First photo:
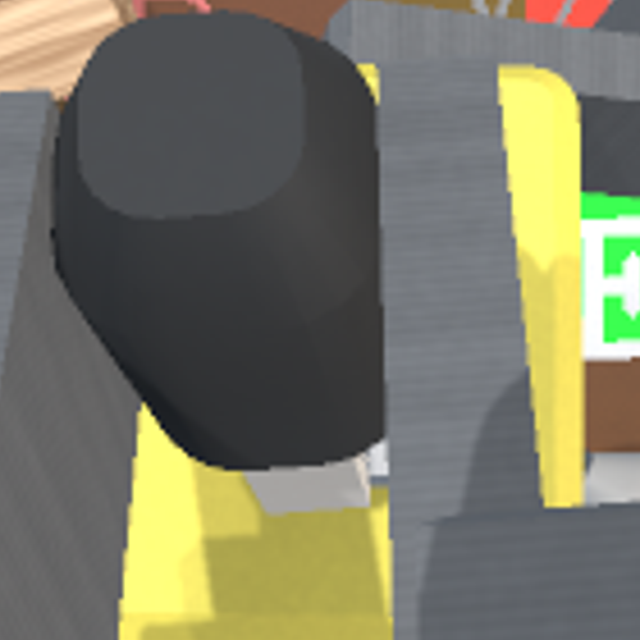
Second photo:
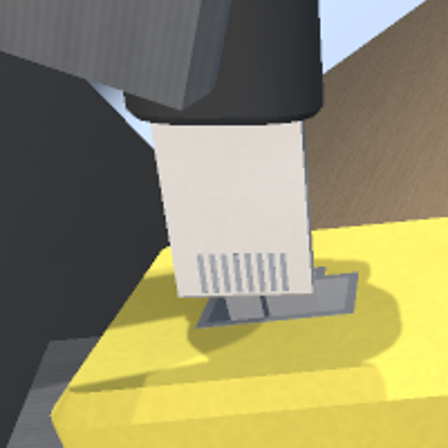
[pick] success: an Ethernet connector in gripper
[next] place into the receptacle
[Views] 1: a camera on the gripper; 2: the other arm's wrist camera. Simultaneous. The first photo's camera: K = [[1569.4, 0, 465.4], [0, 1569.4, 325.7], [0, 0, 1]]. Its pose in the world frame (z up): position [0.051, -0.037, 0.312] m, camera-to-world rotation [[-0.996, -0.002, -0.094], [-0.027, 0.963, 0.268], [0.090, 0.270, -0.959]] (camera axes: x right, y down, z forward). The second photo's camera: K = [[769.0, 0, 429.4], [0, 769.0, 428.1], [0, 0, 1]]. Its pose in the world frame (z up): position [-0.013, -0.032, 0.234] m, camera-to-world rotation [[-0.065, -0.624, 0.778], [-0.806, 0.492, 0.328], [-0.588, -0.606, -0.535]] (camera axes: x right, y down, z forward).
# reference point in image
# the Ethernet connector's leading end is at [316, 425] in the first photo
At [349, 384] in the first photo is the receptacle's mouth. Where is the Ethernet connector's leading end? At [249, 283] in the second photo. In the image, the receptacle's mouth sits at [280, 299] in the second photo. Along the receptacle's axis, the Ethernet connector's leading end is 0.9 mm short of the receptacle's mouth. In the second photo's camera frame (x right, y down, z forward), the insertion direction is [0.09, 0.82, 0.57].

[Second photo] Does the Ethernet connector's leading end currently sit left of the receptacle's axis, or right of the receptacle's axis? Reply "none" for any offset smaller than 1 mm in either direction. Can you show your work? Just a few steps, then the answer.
Tip at [249, 283], receptacle at [280, 299]
Gap along the axis ≈ 0.9 mm
Pushed straight in, it lands at [252, 293]
Its miss has a component of 26.6 px left
Scale that way ≈ 11.09 px/mm
Offset = 26.6 / 11.09 = 2.4 mm
=> left
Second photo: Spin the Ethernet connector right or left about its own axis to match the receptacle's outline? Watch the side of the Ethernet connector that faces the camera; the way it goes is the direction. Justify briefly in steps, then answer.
Across its tip, its midline runs from [185, 285] to [313, 282]
Matched to the receptacle, that would run from [186, 283] to [313, 284]
So it's rolled about 5° right
=> left
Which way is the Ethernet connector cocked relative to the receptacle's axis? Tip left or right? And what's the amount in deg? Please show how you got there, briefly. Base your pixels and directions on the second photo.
Tip at [249, 283]
10 mm back along its center line: [237, 172]
If it were straight, that would be at [223, 174]
The difference has a component of 14.4 px right
At about 11.98 px/mm, that's 14.4 / 11.98 = 1.2 mm
Its tail end leans asin(1.2 / 10) = 7° that way, so its tip points left
=> left, 7°
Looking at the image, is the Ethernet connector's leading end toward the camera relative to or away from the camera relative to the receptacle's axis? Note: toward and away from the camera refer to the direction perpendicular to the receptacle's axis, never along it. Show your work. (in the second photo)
The second photo: tip at [249, 283], receptacle at [280, 299]
The first photo: tip at [316, 425], receptacle at [349, 384]
Let g be the gap along the axis, d the offset away from the second photo's camera, and s the offset to the right in the second photo
s ≈ -2.4 mm
In the second photo it looks 1.9 mm out along the axis: 0.92 g + 0.4 d + 0.01 s = 1.9
In the first photo it looks -2.8 mm across the axis (right is positive): -1.0 d + 0.03 s = -2.8
Solving: g = 0.9 mm, d = 2.7 mm
=> away
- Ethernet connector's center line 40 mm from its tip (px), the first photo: [196, 126]
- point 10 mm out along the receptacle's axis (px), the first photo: [339, 346]
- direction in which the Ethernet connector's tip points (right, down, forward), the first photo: [0.04, 0.37, 0.93]
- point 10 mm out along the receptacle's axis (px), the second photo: [256, 189]
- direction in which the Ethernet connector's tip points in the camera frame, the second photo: [-0.02, 0.85, 0.52]
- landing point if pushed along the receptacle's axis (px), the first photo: [317, 428]
